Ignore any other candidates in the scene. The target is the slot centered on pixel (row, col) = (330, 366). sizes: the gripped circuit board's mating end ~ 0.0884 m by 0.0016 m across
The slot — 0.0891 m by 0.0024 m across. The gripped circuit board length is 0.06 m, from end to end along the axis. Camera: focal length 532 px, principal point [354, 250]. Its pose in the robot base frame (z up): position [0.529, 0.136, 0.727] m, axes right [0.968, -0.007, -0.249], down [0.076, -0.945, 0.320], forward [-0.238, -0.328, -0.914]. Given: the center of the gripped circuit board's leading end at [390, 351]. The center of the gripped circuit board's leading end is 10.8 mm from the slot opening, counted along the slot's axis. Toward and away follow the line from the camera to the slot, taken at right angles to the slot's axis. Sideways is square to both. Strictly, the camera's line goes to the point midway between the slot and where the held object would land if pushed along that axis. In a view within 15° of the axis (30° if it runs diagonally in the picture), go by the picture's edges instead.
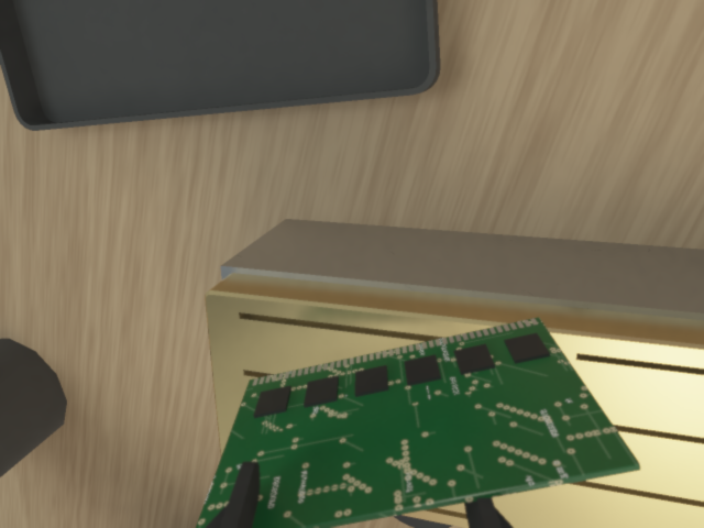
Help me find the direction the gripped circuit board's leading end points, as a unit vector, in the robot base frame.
[-0.23, 0.00, -0.97]
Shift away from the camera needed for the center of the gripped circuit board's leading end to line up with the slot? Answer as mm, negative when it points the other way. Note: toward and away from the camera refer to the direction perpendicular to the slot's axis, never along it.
3.6
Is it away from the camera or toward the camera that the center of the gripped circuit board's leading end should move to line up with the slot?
Away
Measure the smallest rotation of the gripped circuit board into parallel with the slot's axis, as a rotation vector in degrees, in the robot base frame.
[0, -13, 0]
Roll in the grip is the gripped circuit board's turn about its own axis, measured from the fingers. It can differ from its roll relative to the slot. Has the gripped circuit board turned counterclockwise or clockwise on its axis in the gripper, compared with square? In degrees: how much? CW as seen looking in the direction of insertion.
Counterclockwise, 14.4 deg
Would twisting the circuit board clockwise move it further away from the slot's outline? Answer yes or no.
No
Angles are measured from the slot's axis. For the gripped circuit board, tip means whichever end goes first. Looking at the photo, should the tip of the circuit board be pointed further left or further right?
It should be pointed further right.
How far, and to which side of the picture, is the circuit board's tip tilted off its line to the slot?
12.6° to the left
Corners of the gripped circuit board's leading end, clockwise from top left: [256, 377], [531, 318], [532, 323], [257, 382]
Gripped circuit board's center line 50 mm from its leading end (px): [401, 472]
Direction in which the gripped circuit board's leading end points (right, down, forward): [0.02, -0.33, 0.94]
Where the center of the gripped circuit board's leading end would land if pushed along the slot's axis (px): [397, 334]
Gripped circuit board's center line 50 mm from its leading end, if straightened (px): [346, 467]
